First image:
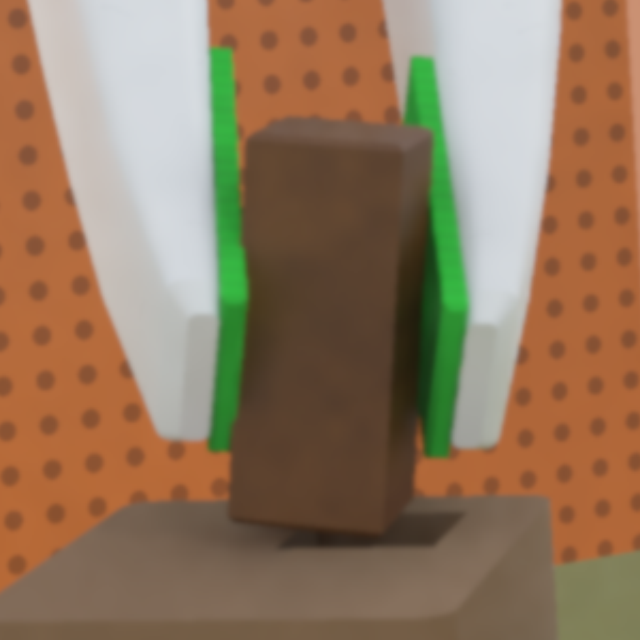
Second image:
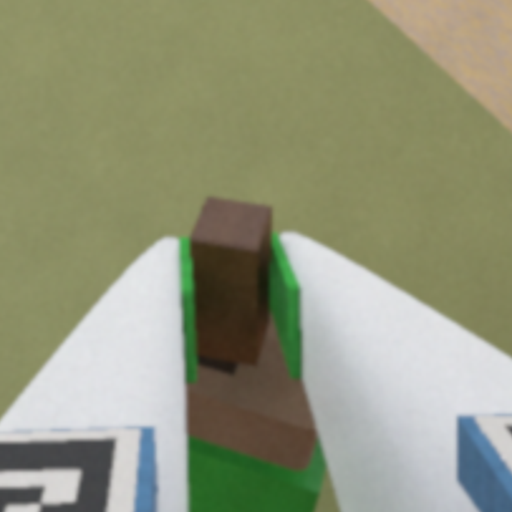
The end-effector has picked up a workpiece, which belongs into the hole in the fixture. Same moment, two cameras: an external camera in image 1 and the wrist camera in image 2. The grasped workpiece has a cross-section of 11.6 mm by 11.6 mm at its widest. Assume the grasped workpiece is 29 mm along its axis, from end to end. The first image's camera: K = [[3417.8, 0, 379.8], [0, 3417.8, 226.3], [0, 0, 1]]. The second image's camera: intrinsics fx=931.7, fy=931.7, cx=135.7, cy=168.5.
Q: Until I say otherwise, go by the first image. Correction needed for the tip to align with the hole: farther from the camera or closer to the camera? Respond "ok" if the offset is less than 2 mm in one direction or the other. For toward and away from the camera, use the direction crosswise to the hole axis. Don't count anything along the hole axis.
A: ok
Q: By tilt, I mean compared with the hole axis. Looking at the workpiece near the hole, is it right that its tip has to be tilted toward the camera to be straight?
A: Yes
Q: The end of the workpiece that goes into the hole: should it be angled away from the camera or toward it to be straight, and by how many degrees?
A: Toward the camera, 2°
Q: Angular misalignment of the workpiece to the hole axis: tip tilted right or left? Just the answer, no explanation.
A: Left
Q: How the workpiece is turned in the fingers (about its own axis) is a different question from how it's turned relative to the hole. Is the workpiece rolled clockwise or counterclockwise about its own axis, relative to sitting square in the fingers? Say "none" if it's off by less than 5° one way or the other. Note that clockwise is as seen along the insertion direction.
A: Clockwise
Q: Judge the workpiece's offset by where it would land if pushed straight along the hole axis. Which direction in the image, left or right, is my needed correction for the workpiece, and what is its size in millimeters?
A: Right, 4 mm
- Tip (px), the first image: (321, 513)
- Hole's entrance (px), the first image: (373, 530)
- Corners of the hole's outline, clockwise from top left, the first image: (275, 549), (315, 514), (467, 512), (434, 546)
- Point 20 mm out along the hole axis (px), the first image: (355, 264)
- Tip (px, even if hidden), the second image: (232, 338)
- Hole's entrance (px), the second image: (211, 342)
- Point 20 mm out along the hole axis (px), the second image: (222, 268)
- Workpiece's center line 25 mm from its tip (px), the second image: (231, 237)
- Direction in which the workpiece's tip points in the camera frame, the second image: [0.07, 0.79, 0.60]
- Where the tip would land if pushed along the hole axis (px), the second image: (231, 343)
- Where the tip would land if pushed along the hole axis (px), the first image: (323, 533)
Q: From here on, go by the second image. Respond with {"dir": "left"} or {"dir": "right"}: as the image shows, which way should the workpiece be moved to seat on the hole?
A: {"dir": "left"}
